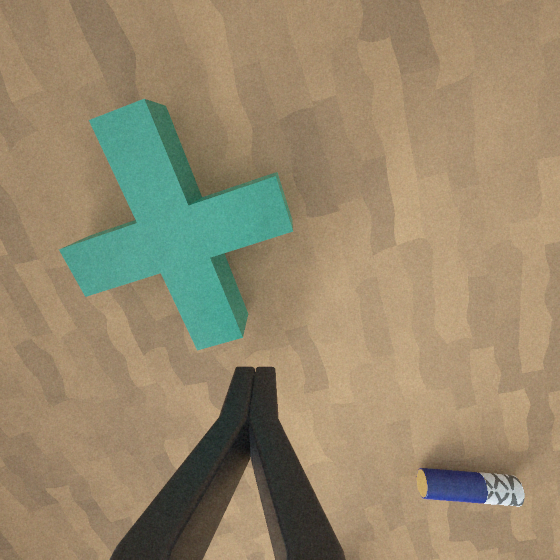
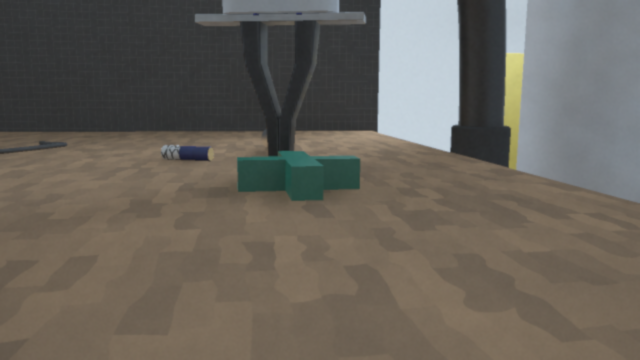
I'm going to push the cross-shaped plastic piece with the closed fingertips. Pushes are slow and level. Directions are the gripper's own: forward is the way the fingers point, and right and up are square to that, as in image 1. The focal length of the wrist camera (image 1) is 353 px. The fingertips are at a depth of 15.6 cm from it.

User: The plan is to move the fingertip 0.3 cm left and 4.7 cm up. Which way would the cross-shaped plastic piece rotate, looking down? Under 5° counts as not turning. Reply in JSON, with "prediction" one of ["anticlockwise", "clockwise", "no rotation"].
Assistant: {"prediction": "anticlockwise"}
